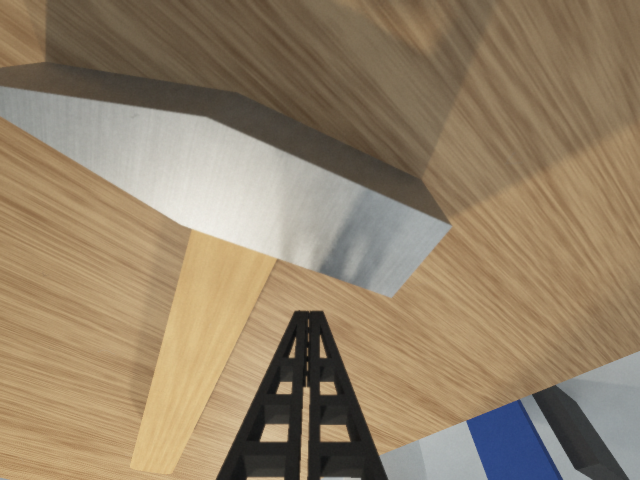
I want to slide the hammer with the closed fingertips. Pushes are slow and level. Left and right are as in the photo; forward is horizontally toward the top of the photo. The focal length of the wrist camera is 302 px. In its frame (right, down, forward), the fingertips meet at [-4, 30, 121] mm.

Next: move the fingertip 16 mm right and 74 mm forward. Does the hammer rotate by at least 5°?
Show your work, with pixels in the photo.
The push goes from [309, 313] to [364, 122].
In the photo, it goes mostly up.
The center of mass is at [259, 215].
The push's line passes right of the center of mass.
Pushing up, right of the center of mass, turns it counterclockwise.
Answer: Yes

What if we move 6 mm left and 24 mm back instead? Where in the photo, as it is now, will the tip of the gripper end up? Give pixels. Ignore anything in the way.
[296, 350]

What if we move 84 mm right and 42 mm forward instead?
[567, 225]

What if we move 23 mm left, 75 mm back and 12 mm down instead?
[271, 386]

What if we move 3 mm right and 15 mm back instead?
[315, 336]
